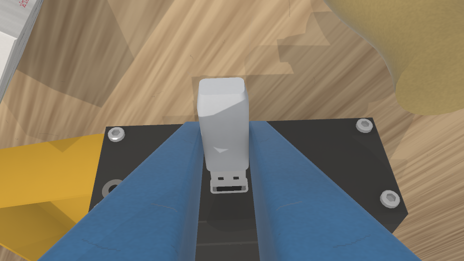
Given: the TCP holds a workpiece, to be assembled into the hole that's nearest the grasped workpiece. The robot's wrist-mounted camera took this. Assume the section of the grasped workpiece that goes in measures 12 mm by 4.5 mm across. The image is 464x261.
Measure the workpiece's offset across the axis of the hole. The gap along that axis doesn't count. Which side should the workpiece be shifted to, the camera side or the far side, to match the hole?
The far side, 2.3 mm.

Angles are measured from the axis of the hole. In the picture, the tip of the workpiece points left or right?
right
